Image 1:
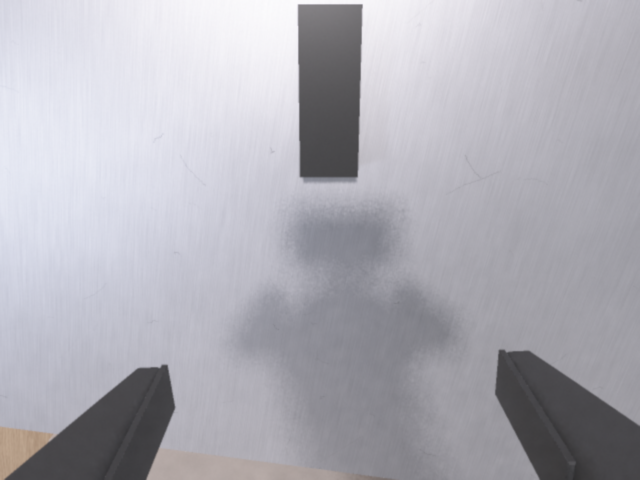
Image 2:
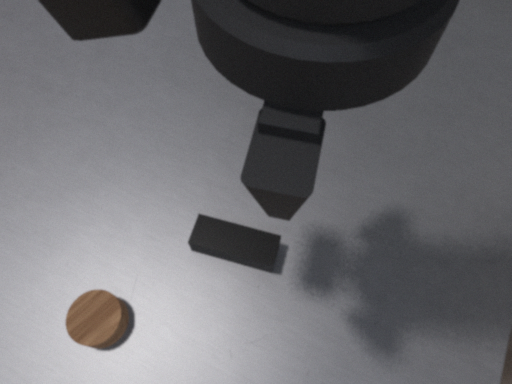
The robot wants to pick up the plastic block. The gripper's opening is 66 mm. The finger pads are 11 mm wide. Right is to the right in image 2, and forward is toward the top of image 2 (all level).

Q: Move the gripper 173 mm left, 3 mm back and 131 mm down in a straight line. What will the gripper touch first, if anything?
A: Nothing
